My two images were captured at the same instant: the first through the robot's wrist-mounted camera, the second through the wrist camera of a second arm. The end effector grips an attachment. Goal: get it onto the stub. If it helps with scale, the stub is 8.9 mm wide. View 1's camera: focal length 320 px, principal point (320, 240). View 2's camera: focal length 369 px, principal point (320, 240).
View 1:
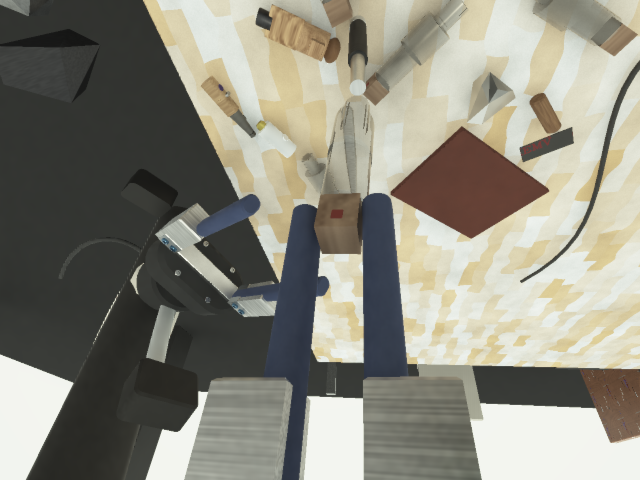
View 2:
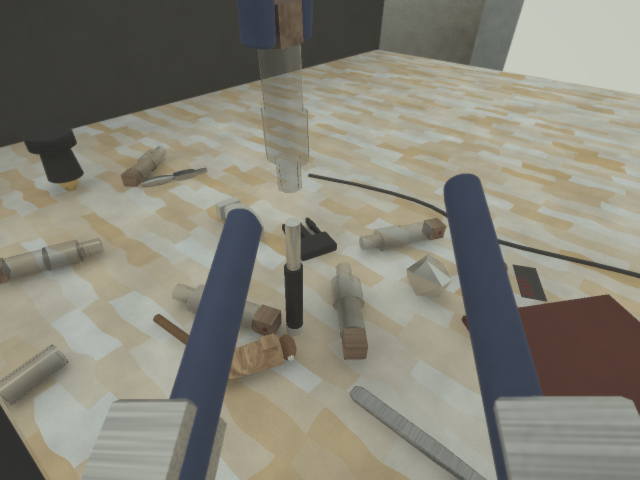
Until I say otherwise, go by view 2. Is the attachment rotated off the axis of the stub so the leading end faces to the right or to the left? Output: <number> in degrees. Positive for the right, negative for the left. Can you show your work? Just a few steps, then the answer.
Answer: Leading end at (290, 186)
50 mm back along its center line: (282, 93)
If it were straight, that would be at (287, 90)
The difference has a component of 5.0 px to the left
At about 2.2 px/mm, that's 5.0 / 2.2 = 2.3 mm
Its rear end leans asin(2.3 / 50) = 3° that way, so its leading end points to the right
So: 3
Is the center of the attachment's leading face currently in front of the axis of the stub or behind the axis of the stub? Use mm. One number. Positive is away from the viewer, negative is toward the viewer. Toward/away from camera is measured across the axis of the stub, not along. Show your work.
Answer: View 2: leading end at (290, 186), stub at (292, 222)
View 1: leading end at (357, 107), stub at (357, 87)
Let g be the gap along the axis, d the offset away from view 2's camera, and s the offset to the right in view 2
s ≈ -0.9 mm
In view 2 it looks 19.1 mm out along the axis: 0.82 g + 0.57 d = 19.1
In view 1 it looks 9.0 mm out along the axis: 0.43 g - 0.66 d + 0.62 s = 9.0
Solving: g = 23.0 mm, d = 0.5 mm
So: 0.5
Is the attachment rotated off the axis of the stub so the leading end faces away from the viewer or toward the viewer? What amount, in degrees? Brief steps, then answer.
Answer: If it were straight, the attachment would be seen about 61° from end-on
It's seen about 58° from end-on
Its rear end leans 61 - 58 = 3° toward the viewer, so its leading end points away from the viewer
So: away, 3 degrees
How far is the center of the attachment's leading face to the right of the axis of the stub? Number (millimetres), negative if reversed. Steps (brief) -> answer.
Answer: Leading end at (290, 186), stub at (292, 222)
Gap along the axis ≈ 22.9 mm
Pushed straight on, it lands at (290, 221)
Its miss has a component of 1.6 px to the left
Scale that way ≈ 1.73 px/mm
Offset = 1.6 / 1.73 = 0.9 mm
So: -0.9
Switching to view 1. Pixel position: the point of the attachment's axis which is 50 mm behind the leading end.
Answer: (347, 172)
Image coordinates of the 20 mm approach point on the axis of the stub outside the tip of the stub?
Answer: (357, 106)
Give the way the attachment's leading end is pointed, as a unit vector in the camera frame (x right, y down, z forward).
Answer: [0.14, -0.78, 0.61]
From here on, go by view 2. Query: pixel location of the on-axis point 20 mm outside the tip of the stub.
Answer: (291, 191)
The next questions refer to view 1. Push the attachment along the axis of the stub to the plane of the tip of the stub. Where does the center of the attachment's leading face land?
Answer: (357, 85)
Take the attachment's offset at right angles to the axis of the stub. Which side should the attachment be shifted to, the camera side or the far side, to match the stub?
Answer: The far side, 1.0 mm.
